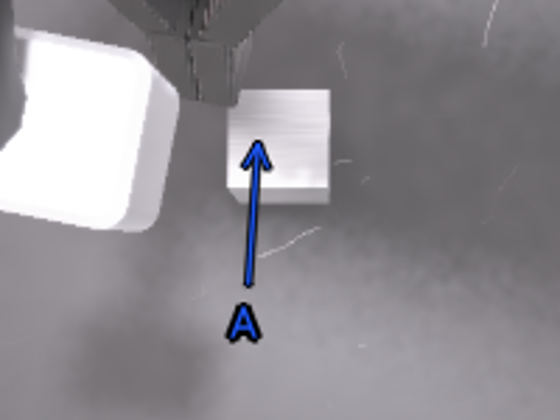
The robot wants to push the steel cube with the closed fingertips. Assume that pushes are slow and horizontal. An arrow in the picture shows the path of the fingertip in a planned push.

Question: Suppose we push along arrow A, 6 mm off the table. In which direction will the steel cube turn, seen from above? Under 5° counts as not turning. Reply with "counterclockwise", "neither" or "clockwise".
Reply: clockwise

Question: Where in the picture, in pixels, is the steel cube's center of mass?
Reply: (281, 149)

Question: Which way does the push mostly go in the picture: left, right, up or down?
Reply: up

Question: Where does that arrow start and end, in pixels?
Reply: From (248, 284) to (258, 144)
